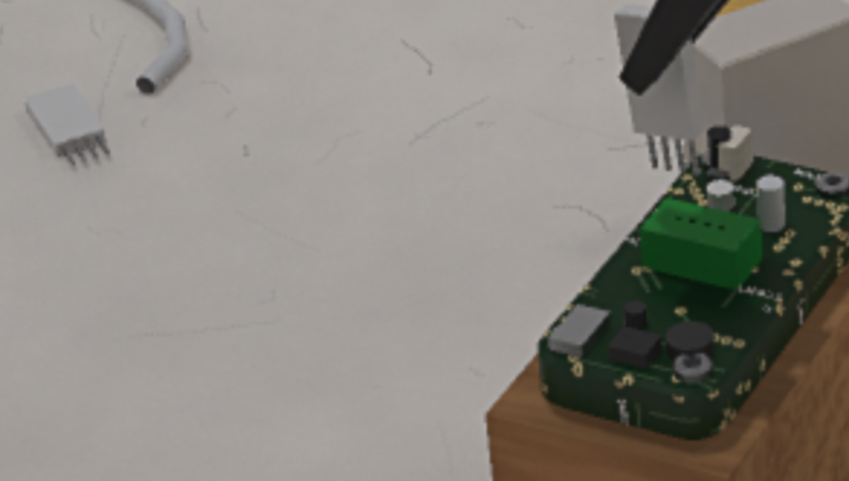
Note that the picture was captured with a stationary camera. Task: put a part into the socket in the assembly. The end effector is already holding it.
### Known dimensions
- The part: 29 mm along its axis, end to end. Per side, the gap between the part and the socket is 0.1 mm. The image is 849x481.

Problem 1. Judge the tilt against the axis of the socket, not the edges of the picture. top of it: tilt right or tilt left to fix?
right
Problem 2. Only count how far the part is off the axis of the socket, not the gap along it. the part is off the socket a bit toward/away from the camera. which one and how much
away, 5 mm
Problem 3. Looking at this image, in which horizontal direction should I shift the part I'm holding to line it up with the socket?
To the right.
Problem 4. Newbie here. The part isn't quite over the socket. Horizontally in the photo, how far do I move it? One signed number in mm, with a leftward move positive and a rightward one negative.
-3 mm
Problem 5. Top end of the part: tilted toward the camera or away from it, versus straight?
Away
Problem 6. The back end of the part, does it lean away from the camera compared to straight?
Yes
